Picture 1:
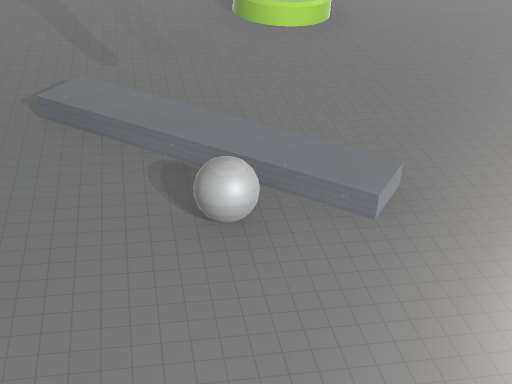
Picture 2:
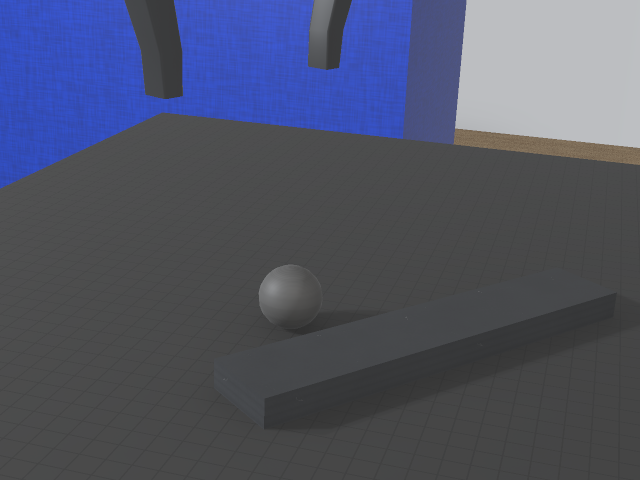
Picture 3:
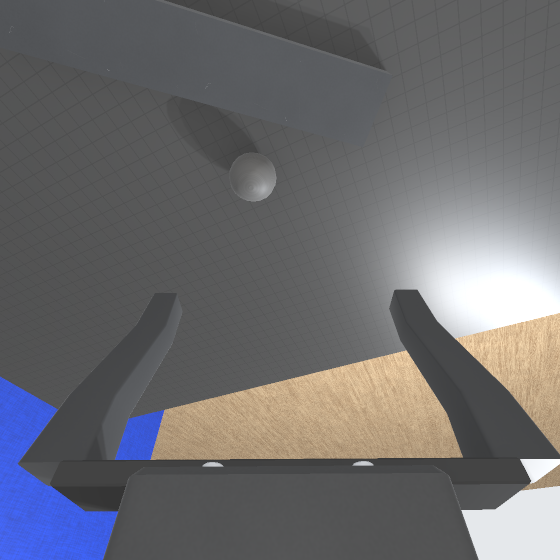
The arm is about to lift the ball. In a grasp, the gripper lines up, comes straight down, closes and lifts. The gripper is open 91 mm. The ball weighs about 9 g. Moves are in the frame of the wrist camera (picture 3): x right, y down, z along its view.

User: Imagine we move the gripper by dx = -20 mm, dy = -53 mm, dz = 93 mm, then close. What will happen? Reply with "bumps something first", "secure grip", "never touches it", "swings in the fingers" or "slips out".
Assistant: never touches it

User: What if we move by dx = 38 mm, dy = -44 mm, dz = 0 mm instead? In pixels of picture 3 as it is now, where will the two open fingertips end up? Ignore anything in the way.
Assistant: (268, 201) and (480, 197)

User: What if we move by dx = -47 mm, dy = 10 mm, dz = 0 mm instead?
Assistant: (71, 325) and (282, 322)

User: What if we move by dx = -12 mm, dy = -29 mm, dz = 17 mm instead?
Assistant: (165, 240) and (353, 237)

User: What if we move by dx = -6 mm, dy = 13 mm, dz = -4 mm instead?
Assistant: (163, 333) and (380, 331)

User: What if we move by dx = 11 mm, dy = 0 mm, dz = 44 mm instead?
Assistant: (222, 297) and (383, 295)

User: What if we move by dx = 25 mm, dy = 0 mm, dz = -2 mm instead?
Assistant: (236, 303) and (451, 300)

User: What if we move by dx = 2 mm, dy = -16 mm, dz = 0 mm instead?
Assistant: (185, 265) and (396, 262)

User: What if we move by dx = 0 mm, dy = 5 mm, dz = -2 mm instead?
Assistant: (178, 314) and (393, 312)
